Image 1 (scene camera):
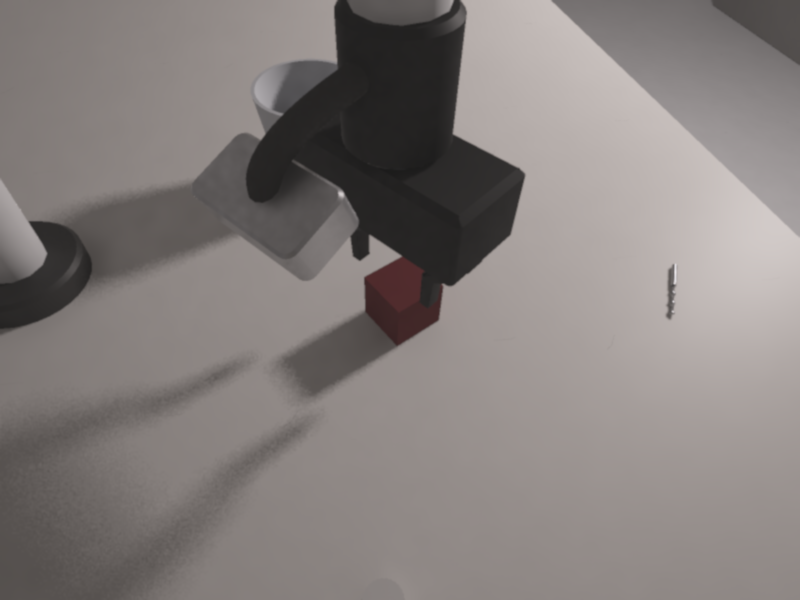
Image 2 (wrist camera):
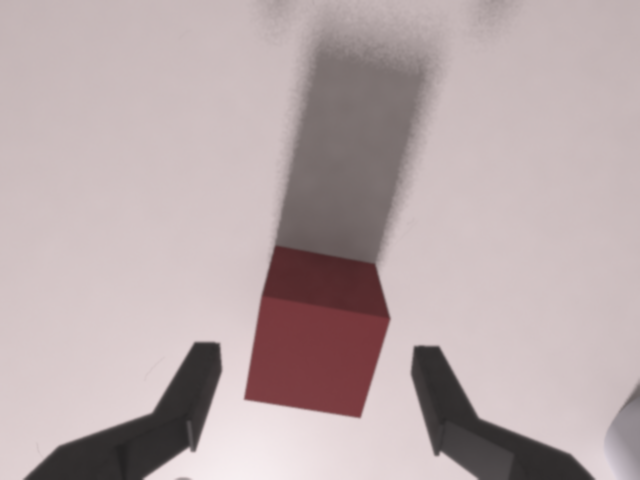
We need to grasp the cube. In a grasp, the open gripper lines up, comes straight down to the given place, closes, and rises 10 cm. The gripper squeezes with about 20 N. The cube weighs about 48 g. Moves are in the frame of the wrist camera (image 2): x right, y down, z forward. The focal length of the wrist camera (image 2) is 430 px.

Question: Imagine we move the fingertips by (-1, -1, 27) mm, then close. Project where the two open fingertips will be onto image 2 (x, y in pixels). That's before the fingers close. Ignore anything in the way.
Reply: (235, 332) and (390, 335)

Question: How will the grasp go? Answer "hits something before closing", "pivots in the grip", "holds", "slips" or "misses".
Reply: holds

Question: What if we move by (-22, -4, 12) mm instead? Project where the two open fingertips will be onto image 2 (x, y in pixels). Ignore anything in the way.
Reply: (156, 332) and (328, 335)

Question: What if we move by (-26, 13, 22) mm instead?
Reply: (155, 380) and (315, 382)

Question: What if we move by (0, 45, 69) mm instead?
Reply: (258, 416) and (377, 418)
